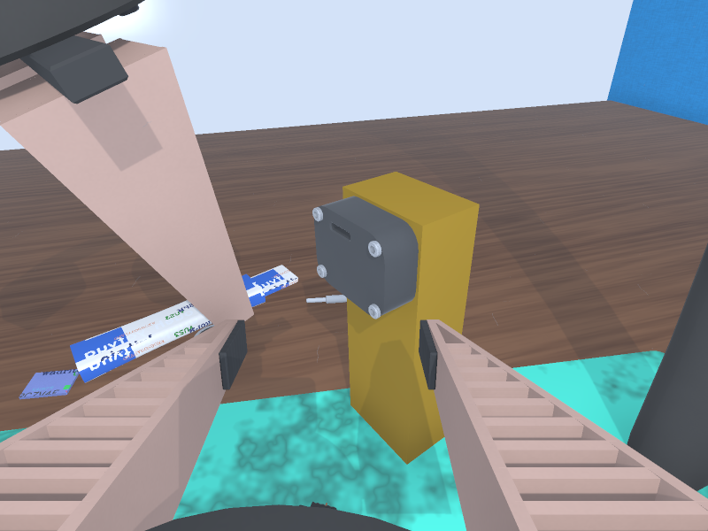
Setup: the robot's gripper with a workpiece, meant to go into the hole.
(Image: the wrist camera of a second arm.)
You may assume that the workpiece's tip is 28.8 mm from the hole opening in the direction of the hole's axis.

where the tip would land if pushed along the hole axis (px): [345, 252]
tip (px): [290, 272]
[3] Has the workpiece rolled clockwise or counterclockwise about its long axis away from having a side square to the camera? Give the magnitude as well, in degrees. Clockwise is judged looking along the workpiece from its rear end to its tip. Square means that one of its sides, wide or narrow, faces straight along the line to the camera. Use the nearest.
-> clockwise, 35 deg
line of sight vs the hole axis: 60 deg
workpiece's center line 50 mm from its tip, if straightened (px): [170, 317]
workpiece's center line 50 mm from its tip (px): [172, 323]
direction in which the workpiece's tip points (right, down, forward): [0.79, -0.36, 0.50]
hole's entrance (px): [339, 231]
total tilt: 2 deg
